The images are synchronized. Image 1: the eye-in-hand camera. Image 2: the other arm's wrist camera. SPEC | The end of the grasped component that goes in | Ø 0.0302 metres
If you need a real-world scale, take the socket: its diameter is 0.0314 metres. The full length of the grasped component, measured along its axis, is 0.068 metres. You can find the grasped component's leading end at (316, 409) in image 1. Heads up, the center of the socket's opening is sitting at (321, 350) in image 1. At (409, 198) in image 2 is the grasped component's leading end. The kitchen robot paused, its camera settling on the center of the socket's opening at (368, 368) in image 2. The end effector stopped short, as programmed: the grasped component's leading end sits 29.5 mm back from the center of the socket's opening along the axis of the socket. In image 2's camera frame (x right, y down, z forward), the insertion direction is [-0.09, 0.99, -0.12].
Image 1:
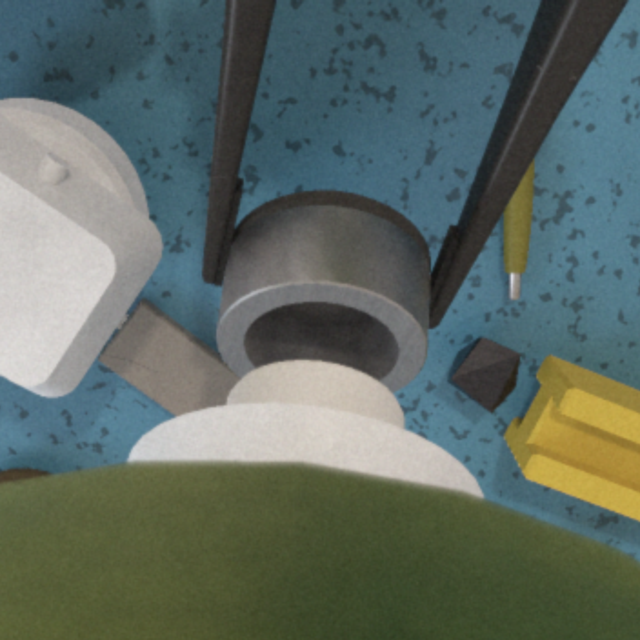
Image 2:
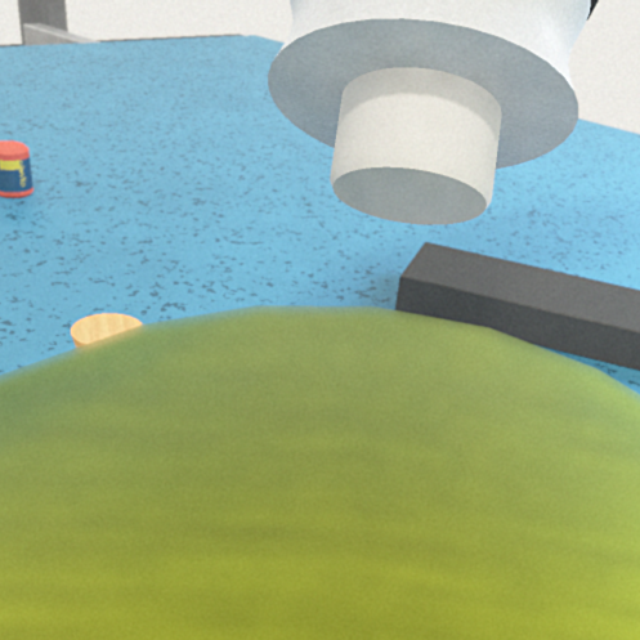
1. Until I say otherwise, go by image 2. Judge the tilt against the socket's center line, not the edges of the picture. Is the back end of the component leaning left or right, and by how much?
Right, 2.1°
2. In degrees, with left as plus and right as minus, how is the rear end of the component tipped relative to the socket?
-2.1°
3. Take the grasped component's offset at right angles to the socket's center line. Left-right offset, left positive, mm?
-4.9 mm
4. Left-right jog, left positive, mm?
4.9 mm
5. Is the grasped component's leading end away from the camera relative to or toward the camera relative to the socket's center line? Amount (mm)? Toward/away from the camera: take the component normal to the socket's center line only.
24.3 mm toward
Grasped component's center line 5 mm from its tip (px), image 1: (312, 434)
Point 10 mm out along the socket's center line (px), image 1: (317, 392)
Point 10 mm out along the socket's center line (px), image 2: (372, 322)
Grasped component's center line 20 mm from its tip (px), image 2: (422, 97)
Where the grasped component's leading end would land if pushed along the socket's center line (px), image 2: (394, 355)
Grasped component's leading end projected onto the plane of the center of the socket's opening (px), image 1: (328, 270)
